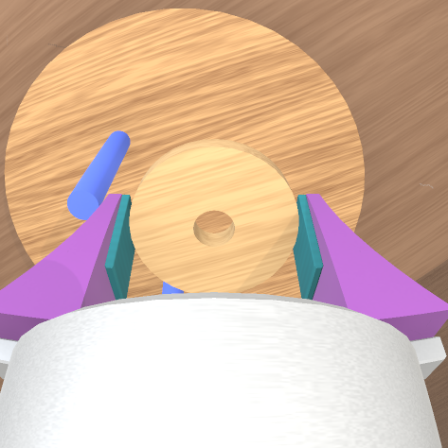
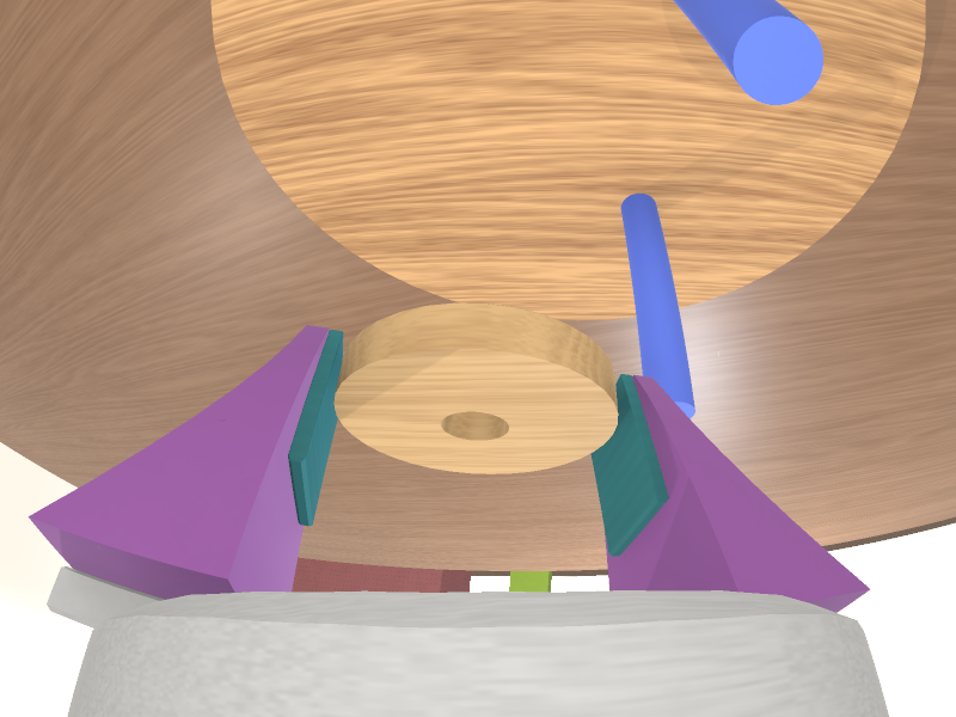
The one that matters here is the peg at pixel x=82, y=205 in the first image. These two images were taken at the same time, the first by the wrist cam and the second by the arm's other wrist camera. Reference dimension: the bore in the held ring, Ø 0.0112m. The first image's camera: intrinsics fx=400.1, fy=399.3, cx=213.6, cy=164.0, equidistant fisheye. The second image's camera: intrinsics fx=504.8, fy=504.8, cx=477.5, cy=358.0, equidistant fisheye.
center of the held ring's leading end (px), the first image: (214, 216)
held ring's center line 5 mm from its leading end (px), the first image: (214, 224)
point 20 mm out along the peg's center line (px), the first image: (63, 240)
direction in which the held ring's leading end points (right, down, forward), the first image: [0.00, -0.34, 0.94]
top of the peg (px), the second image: (670, 414)
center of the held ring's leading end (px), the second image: (477, 386)
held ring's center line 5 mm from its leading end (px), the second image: (475, 413)
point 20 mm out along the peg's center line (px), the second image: (678, 512)
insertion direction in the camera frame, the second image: [0.10, -0.83, 0.56]
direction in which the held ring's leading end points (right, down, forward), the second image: [0.06, -0.84, 0.53]
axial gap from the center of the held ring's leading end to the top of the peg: 0.29 cm
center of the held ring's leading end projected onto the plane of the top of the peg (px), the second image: (479, 372)
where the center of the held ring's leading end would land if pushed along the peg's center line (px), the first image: (213, 211)

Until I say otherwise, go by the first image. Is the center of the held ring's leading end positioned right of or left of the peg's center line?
right

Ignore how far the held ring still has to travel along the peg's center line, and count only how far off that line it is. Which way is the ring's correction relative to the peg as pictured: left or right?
Left

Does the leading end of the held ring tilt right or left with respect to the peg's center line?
right

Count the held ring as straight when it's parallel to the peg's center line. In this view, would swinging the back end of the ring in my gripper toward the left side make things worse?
Yes
